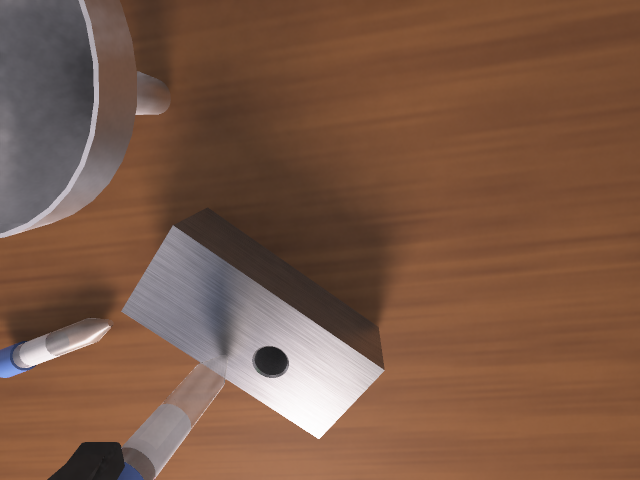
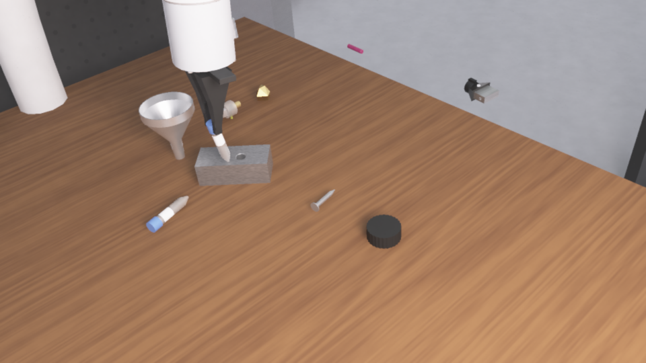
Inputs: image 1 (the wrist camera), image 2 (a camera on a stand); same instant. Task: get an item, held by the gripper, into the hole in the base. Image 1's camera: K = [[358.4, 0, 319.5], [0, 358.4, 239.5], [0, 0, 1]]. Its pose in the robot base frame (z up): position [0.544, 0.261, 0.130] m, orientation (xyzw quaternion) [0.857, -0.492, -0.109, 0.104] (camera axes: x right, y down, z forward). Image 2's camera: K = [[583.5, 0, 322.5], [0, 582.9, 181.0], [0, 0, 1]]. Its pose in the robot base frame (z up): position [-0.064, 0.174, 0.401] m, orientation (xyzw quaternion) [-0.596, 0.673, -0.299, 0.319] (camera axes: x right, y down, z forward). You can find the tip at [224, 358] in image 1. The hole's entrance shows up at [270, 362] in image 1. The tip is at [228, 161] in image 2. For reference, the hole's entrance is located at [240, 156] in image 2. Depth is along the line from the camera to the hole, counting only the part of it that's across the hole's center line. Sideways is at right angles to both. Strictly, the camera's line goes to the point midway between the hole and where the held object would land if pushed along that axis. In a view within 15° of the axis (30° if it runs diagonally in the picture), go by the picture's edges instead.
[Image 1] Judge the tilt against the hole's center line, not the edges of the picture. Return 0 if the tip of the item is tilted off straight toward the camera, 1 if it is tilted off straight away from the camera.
0
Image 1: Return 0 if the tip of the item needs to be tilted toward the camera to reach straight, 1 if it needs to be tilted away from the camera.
1
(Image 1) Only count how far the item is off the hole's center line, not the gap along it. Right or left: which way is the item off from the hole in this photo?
It's off to the left.
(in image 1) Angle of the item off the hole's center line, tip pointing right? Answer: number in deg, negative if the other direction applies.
8.4
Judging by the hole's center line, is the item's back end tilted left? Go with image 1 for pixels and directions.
yes
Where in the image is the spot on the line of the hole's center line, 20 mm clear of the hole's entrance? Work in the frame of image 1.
[254, 406]
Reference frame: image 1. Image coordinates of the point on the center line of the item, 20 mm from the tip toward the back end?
[189, 401]
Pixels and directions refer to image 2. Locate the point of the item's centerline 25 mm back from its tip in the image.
[221, 144]
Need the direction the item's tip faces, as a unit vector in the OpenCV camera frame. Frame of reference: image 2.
[0.20, 0.70, 0.69]
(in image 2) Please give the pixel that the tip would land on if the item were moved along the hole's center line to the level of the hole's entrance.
[228, 161]
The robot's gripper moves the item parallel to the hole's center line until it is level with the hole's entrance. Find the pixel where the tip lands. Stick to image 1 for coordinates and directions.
[225, 357]
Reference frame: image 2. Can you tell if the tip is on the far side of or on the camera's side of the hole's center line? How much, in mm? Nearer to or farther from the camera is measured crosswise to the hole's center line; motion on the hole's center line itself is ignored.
4.7 mm to the camera's side
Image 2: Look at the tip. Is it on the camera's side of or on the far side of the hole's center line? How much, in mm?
4.7 mm to the camera's side
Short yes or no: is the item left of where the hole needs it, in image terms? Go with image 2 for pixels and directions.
Yes
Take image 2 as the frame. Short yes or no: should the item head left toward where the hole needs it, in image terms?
No
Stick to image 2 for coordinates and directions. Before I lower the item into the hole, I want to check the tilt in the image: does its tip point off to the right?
Yes
